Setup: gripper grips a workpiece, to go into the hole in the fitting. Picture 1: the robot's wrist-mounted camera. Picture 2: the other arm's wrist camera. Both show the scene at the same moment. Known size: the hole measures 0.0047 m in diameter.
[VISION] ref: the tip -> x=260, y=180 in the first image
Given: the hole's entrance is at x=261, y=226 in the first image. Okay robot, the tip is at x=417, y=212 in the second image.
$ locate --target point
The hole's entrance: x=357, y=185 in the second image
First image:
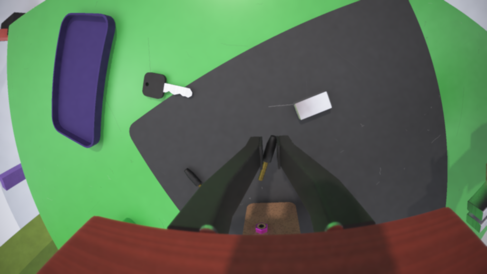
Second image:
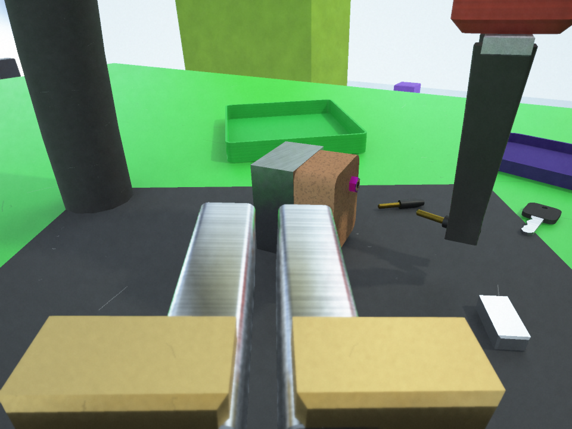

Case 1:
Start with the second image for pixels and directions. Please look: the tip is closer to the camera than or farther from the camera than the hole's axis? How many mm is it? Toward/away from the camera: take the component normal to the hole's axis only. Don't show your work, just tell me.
5.3 mm farther
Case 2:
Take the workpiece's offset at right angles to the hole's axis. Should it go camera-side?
Yes.
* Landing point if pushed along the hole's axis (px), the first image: x=261, y=217
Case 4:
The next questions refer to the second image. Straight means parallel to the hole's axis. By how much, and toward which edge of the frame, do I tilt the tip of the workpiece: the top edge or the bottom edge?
8° toward the bottom edge
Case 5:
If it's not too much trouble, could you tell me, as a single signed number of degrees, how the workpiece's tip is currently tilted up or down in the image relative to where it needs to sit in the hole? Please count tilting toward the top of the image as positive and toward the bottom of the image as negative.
+8°
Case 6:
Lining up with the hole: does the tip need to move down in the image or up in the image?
Up
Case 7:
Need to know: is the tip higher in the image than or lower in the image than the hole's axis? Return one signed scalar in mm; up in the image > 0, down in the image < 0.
-10.5
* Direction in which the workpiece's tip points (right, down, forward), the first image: [-0.24, 0.92, 0.32]
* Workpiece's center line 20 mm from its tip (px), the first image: x=267, y=158
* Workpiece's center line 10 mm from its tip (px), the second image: x=432, y=217
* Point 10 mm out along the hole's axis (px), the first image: x=261, y=217
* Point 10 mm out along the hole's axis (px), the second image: x=372, y=187
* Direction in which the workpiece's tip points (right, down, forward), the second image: [-0.73, -0.31, 0.61]
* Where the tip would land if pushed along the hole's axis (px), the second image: x=356, y=201
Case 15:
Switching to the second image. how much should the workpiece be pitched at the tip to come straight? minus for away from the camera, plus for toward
+16°
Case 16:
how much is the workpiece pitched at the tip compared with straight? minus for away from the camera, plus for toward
-16°
